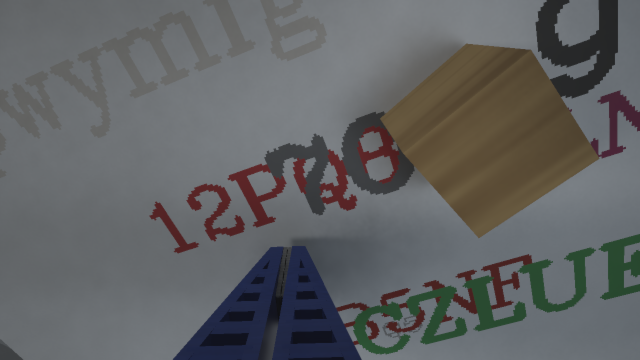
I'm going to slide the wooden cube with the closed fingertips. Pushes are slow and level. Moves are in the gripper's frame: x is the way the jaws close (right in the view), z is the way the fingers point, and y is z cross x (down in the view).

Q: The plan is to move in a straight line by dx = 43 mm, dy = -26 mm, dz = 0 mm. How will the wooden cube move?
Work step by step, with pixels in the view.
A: The push goes from [289, 259] to [444, 174].
In the view, it goes mostly right.
The center of mass is at [472, 135]. Projected to the push's height, it's at [459, 126].
The push's line passes below the center of mass.
Pushing right, below the center of mass, turns it counterclockwise.
Answer: It slides, and turns counterclockwise by about 40° (seen from above).
